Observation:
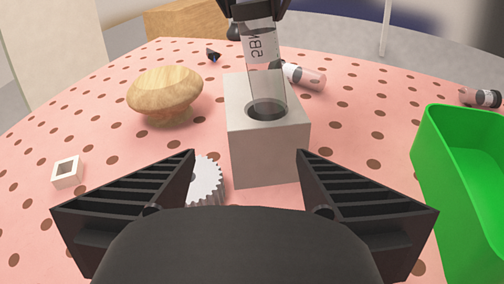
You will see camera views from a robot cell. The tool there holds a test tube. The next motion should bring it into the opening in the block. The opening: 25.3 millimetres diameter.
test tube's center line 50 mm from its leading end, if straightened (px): x=270, y=32
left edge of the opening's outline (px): x=247, y=108
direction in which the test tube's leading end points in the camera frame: [0.17, 0.83, 0.53]
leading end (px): x=271, y=108
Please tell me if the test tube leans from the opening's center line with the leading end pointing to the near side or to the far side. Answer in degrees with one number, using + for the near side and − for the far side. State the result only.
5.5
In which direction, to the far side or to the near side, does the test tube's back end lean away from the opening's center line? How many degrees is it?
far side, 5.5°
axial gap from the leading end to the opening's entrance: 1.8 mm
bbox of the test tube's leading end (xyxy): [256, 101, 285, 115]
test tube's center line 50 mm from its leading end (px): x=258, y=31
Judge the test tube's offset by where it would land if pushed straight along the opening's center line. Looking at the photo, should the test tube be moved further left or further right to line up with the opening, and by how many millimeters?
Further left, 3.1 mm
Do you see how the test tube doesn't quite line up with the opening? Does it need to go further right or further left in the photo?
It needs to go further left.
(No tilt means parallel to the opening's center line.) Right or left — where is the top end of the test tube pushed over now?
It is pushed over to the left.
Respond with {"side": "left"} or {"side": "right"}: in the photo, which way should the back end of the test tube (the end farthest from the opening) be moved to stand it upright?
{"side": "right"}
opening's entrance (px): x=266, y=108
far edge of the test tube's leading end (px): x=271, y=101
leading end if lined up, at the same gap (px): x=266, y=106
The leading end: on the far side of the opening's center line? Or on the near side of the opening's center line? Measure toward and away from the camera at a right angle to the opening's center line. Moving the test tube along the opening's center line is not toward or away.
near side
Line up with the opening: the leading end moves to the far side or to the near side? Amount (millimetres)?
far side, 2.0 mm
